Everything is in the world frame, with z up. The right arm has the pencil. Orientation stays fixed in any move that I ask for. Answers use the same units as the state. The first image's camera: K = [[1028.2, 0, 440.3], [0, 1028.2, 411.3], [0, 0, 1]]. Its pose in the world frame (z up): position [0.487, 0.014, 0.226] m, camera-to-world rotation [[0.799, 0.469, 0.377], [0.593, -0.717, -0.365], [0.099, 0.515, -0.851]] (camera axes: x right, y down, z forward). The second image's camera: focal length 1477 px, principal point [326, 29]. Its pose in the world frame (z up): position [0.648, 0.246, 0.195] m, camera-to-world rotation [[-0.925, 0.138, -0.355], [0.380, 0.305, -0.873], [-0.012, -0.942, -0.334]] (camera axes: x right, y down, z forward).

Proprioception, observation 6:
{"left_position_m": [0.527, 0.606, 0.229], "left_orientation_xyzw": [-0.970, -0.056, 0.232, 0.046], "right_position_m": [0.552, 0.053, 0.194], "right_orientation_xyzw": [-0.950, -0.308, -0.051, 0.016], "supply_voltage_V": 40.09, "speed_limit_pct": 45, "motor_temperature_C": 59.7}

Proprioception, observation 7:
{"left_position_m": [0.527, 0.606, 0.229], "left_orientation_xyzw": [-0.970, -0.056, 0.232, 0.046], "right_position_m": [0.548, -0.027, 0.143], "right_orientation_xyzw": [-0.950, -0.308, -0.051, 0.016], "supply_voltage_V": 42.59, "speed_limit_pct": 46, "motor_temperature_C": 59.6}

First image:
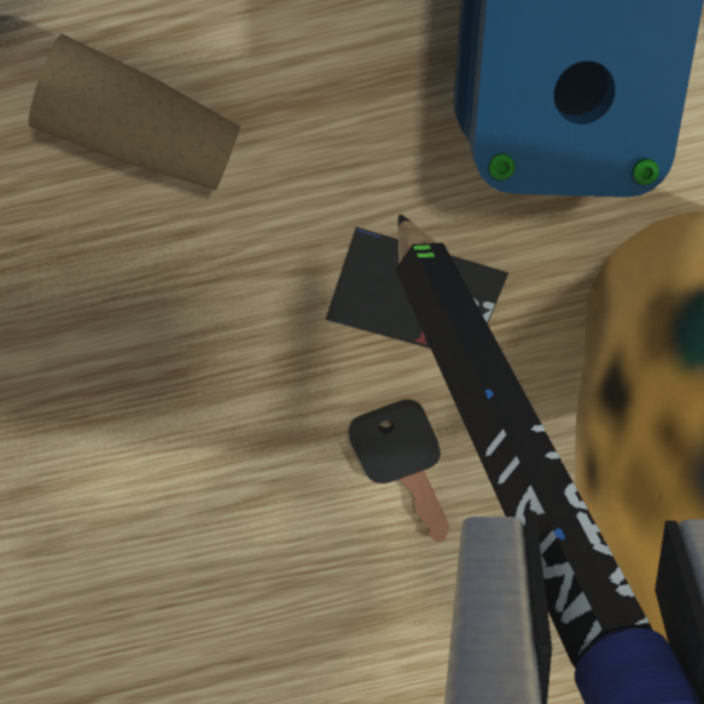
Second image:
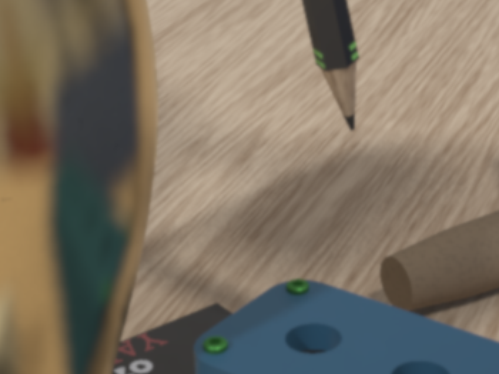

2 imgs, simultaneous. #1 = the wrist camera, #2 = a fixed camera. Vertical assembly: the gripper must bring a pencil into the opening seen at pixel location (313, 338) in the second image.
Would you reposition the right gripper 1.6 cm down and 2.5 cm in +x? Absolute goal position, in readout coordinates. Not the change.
[0.573, -0.027, 0.127]
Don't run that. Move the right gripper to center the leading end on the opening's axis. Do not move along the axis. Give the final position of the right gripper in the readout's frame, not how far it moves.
[0.570, 0.004, 0.143]
